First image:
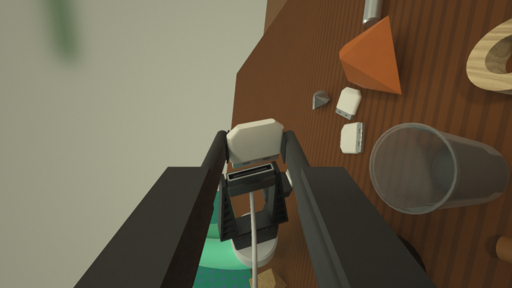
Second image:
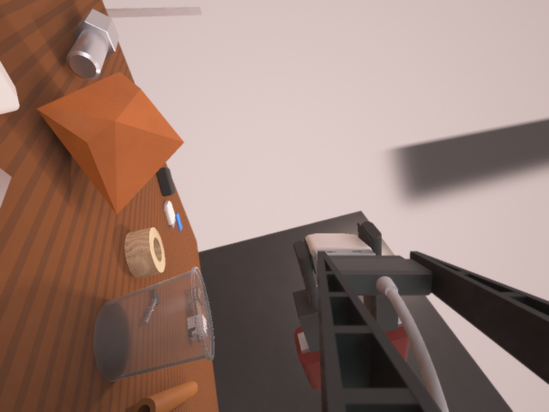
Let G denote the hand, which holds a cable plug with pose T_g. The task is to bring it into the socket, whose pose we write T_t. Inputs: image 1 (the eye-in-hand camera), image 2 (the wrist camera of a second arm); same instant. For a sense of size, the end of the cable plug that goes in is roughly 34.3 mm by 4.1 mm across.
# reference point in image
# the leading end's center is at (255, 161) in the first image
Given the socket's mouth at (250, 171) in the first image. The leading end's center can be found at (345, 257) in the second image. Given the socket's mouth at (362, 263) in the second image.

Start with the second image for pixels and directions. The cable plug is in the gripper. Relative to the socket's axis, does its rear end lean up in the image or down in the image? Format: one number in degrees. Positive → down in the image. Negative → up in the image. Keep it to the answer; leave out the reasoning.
-5
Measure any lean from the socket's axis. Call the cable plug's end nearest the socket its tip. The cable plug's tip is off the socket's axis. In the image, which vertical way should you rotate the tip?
Up
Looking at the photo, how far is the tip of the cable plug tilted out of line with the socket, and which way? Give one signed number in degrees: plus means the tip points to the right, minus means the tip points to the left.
2°
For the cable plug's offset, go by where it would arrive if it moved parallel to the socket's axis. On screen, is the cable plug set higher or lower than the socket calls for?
lower
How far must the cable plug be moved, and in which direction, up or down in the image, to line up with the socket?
2.2 mm up
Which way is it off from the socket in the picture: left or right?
Left
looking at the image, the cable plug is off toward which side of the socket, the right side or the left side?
the left side
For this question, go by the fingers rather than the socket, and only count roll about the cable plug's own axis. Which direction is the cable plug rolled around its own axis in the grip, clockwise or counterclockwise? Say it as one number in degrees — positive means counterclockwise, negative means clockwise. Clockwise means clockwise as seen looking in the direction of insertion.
17
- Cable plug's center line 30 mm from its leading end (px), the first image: (255, 131)
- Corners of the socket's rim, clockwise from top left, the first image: (228, 174), (270, 164), (272, 168), (229, 179)
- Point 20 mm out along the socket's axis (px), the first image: (249, 156)
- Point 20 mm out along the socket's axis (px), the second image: (350, 250)
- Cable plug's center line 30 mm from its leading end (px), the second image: (331, 239)
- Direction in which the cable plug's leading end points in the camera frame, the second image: [0.04, 0.20, -0.98]
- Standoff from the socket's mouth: 14.9 mm
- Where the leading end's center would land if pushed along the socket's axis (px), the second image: (354, 267)
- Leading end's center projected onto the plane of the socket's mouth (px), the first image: (256, 172)
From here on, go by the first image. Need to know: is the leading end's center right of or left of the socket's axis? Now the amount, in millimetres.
Right, 4.4 mm
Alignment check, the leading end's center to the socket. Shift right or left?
Left
